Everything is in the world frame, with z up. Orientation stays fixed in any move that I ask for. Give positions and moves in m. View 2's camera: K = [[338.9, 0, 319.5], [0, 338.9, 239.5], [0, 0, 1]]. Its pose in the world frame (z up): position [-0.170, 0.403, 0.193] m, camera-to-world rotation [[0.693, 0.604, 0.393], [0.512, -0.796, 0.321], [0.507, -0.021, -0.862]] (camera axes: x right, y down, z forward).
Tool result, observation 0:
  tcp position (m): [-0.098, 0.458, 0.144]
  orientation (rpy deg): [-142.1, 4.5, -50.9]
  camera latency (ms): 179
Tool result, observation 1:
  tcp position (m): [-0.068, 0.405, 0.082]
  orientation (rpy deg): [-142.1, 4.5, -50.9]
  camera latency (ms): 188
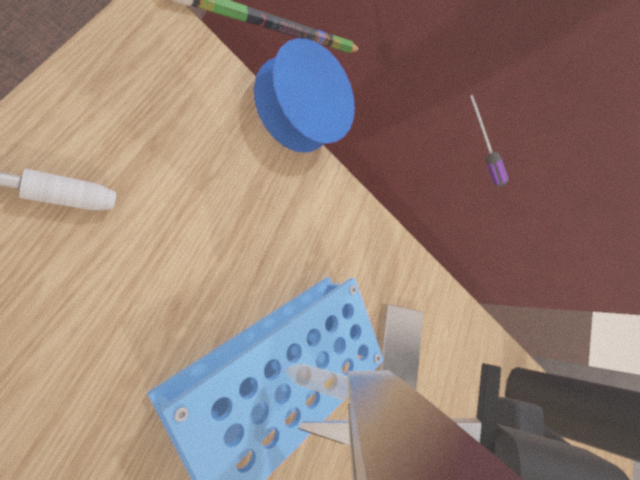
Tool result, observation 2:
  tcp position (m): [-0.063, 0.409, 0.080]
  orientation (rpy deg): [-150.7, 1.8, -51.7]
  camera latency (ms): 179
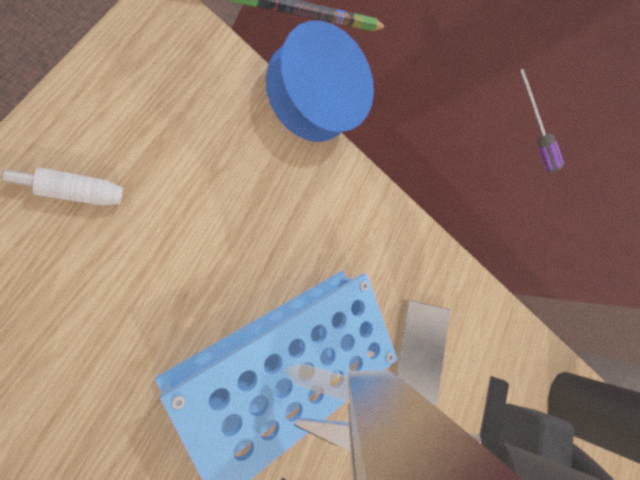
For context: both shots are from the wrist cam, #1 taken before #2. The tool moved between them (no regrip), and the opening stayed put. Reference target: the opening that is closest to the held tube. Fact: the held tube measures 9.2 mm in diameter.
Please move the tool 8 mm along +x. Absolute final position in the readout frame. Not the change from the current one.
[-0.055, 0.409, 0.080]

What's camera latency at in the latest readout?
179 ms
